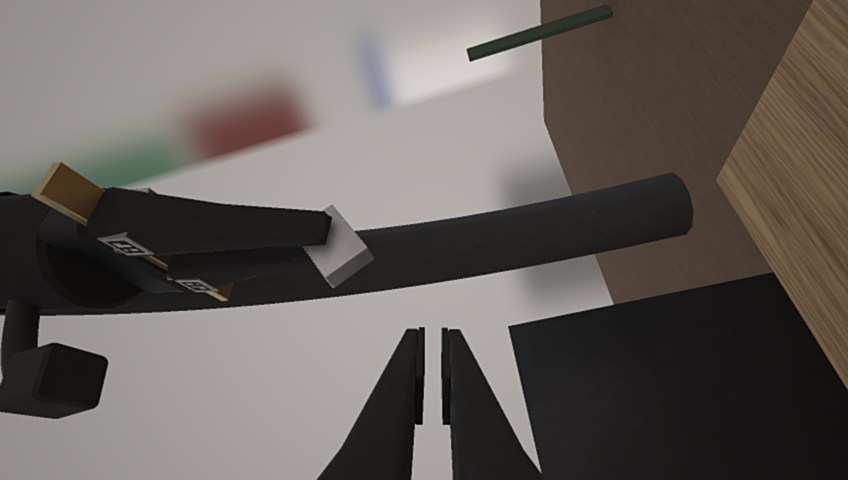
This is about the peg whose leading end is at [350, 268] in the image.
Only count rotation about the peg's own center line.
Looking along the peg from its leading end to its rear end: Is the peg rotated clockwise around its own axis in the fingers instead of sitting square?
yes
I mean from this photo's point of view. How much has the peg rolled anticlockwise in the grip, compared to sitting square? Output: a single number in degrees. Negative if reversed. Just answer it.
-4
